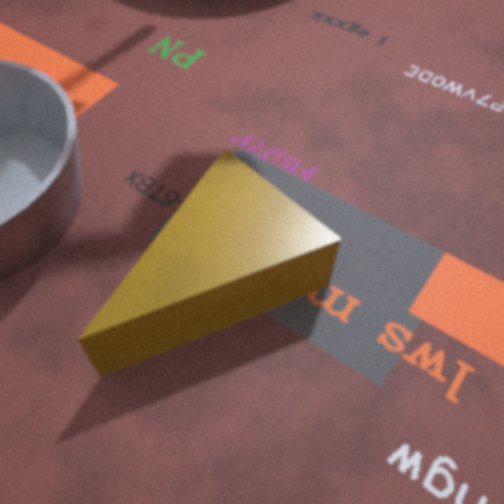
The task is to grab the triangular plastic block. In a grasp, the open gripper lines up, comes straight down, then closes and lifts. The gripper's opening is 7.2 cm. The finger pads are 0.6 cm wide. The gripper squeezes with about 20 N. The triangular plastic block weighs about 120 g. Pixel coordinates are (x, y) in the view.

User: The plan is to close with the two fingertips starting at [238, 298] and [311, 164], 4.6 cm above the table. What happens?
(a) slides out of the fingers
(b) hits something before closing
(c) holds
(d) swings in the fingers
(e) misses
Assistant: e
